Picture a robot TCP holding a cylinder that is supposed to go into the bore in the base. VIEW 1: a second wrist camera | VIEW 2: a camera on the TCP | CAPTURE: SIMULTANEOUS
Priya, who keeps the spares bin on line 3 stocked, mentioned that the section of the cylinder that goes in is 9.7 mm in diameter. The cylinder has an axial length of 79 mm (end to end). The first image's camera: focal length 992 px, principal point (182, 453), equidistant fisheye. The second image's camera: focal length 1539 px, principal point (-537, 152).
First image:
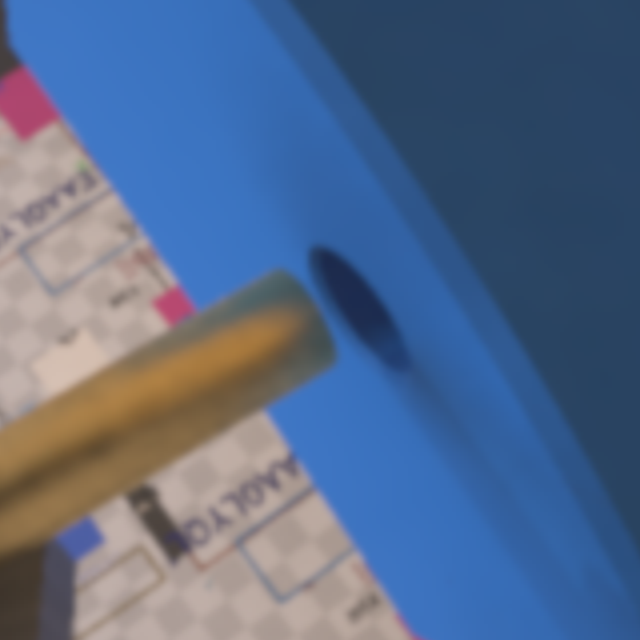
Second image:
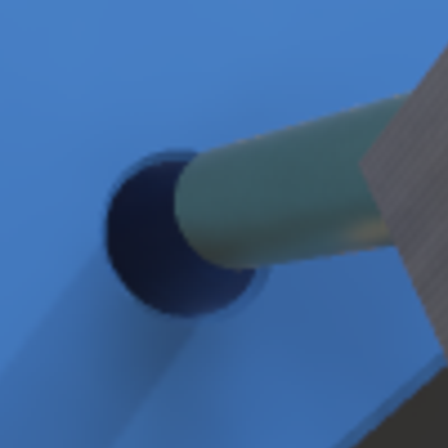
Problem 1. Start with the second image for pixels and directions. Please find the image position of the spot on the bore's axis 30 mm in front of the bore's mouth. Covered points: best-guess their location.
(432, 176)
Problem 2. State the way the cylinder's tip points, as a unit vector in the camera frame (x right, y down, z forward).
[-0.13, 0.17, 0.98]
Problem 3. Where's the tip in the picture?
(233, 207)
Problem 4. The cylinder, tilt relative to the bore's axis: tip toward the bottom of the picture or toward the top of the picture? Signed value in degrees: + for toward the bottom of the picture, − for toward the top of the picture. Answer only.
-1
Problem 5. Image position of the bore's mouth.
(187, 237)
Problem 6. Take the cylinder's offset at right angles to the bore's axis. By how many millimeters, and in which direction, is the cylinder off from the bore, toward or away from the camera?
2.1 mm away from the camera
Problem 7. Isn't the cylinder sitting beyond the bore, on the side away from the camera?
Yes
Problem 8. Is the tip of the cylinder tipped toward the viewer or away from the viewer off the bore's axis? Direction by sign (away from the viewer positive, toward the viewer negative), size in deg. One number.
-5
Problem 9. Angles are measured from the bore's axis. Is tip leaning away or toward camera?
toward
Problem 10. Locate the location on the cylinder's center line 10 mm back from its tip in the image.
(319, 188)
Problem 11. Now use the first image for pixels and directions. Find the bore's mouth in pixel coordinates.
(358, 316)
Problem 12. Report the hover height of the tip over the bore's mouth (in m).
0.0041 m
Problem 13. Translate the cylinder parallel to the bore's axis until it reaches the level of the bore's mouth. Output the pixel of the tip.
(341, 292)
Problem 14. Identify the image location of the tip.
(303, 318)
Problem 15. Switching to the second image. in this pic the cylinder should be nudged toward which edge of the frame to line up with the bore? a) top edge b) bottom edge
b
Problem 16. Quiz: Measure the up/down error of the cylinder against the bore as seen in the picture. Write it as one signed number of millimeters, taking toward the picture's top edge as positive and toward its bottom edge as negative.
+1.3 mm
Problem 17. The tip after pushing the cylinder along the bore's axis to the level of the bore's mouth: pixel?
(206, 215)
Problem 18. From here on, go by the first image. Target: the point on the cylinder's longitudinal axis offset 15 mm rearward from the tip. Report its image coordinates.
(150, 408)
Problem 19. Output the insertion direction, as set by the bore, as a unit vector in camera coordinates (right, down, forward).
[0.82, -0.57, 0.09]
